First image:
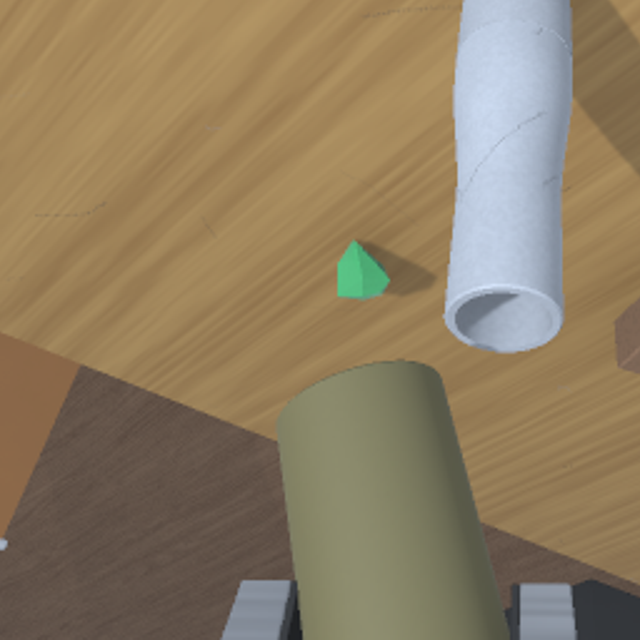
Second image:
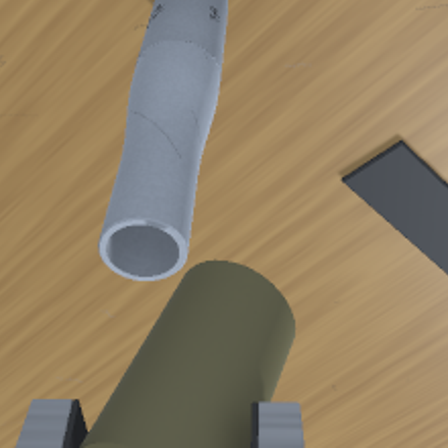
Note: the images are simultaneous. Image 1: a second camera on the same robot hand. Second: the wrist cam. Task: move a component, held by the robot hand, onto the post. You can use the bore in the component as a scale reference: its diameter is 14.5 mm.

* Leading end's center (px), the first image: [361, 402]
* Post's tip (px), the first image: [503, 321]
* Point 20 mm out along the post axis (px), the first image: [496, 499]
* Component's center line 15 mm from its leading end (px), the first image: [390, 550]
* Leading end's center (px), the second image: [236, 310]
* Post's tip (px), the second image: [142, 251]
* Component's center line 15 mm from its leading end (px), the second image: [191, 403]
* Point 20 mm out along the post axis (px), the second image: [117, 377]
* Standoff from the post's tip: 10.1 mm
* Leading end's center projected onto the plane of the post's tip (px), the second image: [239, 252]
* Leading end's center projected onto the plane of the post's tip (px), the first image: [375, 319]

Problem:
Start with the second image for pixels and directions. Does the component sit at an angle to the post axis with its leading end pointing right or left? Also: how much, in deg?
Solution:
20° right

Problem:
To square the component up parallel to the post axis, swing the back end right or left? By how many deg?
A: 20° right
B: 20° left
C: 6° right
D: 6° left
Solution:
A

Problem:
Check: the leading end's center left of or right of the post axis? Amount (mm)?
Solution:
14.9 mm right

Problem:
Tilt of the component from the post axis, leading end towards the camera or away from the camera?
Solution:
Away

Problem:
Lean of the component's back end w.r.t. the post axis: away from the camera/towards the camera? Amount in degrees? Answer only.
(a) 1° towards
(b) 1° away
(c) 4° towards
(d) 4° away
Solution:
c

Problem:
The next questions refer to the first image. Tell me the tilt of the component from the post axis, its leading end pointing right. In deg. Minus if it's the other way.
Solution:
-20
